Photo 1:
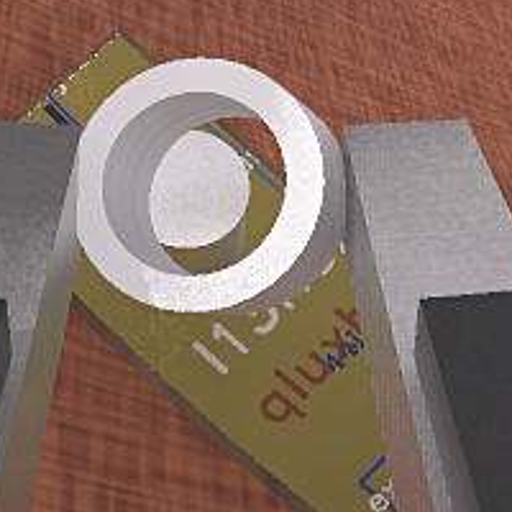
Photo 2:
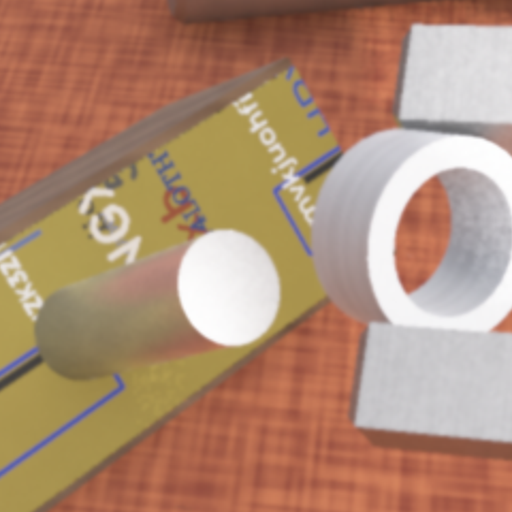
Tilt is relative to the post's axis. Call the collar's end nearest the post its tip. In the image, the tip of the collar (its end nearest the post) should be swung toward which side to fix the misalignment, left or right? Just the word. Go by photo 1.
left
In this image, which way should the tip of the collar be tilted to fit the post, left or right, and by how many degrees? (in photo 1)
Left, 18 degrees
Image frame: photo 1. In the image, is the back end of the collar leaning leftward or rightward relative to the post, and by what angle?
Leftward, 18°
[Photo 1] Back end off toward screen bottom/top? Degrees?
Toward screen bottom, 4°
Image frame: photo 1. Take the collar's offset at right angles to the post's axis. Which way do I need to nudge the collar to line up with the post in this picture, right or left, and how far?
Left, 5.1 mm
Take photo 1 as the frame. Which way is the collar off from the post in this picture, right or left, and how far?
Right, 5.1 mm
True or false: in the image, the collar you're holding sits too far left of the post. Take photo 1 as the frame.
False
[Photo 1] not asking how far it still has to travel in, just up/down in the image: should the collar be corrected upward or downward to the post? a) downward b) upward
b
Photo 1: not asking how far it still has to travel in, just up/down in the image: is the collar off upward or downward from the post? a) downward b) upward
a
